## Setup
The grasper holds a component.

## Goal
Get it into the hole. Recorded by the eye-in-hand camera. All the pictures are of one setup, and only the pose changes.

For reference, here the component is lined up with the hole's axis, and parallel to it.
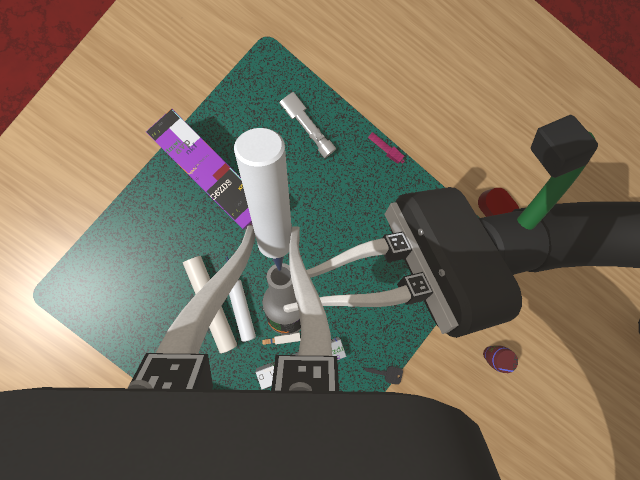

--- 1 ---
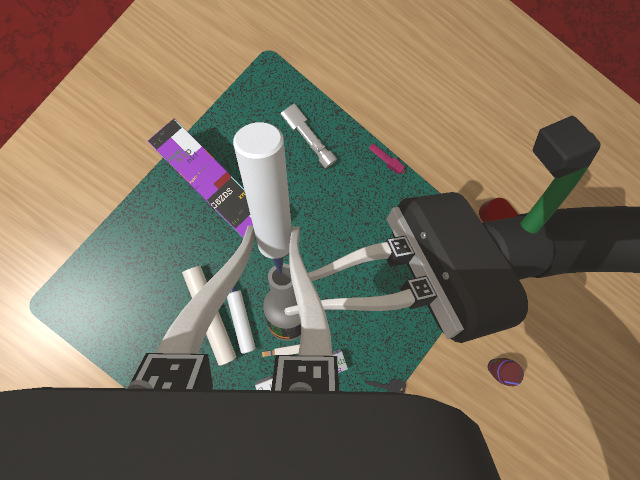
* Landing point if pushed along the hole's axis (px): (280, 276)

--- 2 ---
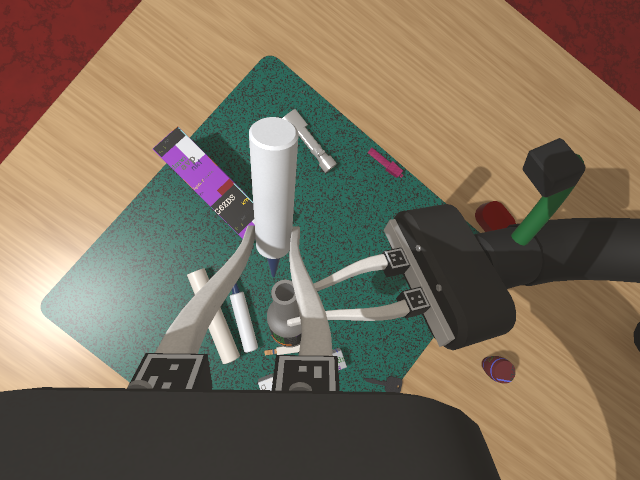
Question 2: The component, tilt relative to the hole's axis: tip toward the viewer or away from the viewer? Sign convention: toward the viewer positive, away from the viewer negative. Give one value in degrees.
4
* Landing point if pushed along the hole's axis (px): (276, 292)

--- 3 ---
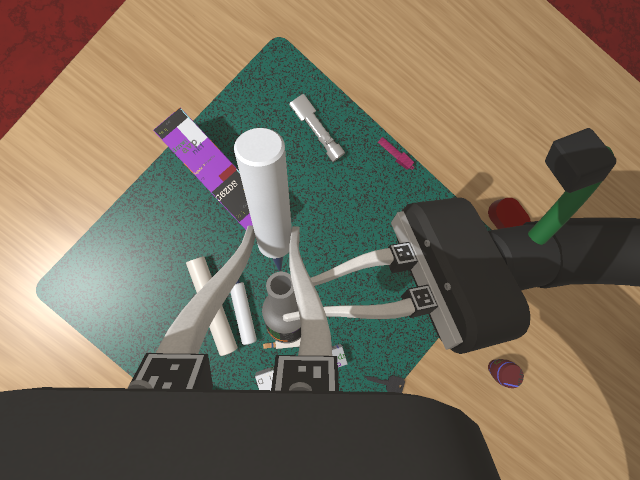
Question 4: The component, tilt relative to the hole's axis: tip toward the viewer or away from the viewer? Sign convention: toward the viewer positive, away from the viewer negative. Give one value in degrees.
0
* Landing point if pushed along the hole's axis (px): (280, 273)

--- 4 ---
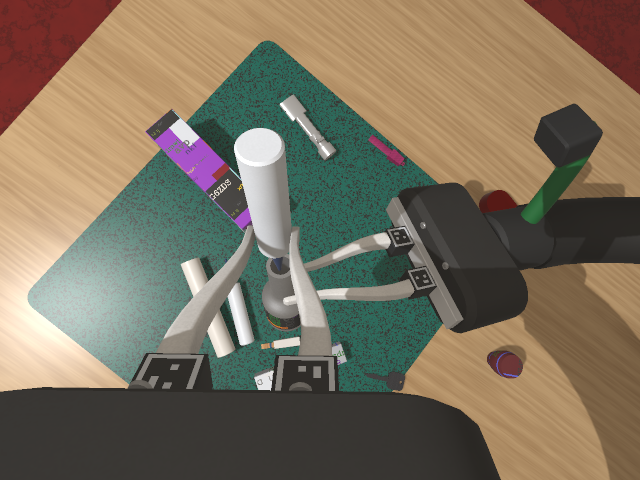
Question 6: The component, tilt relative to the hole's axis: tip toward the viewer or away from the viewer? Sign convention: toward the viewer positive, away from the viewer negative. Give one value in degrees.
-2
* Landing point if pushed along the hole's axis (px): (279, 269)

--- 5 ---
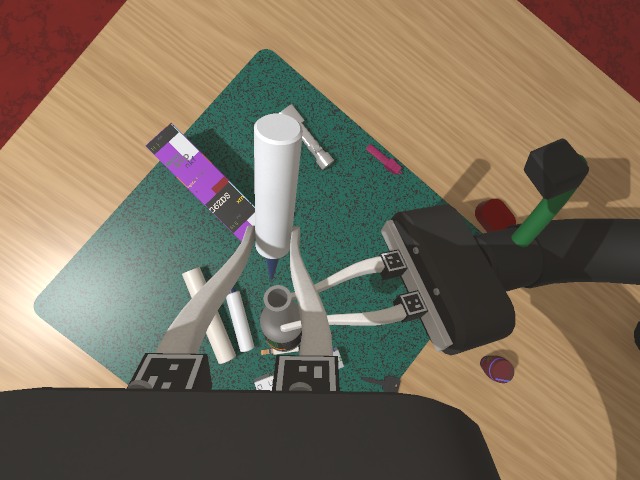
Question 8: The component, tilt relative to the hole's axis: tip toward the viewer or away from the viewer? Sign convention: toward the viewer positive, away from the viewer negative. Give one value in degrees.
7
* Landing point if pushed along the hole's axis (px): (274, 291)

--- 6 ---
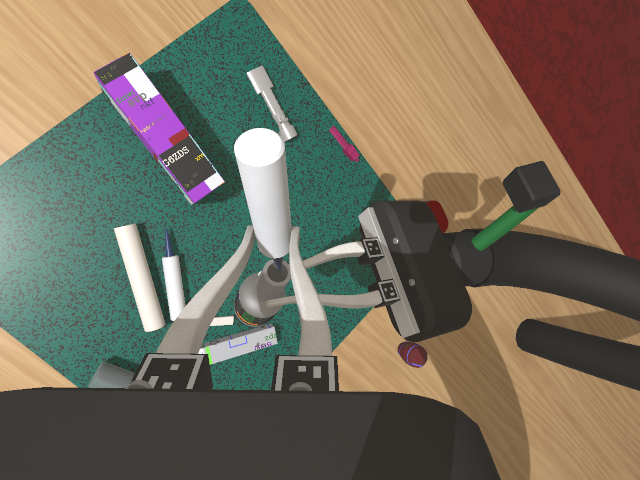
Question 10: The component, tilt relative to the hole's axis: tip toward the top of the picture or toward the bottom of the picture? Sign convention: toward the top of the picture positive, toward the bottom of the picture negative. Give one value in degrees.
-3
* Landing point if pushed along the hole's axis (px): (279, 270)

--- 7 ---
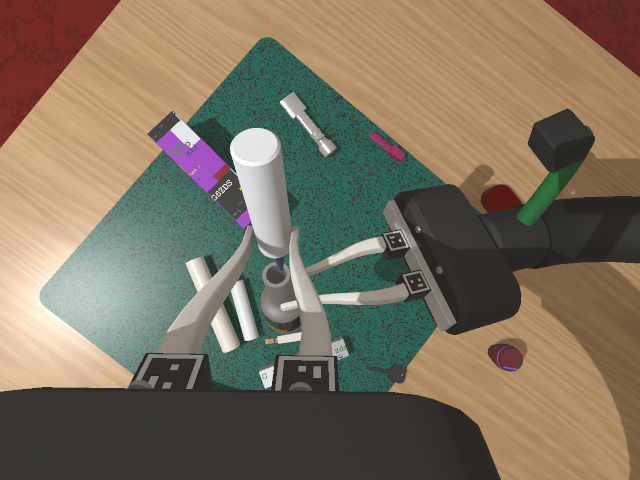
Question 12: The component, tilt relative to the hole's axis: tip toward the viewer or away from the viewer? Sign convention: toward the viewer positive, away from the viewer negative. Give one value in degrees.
0
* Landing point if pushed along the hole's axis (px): (282, 276)
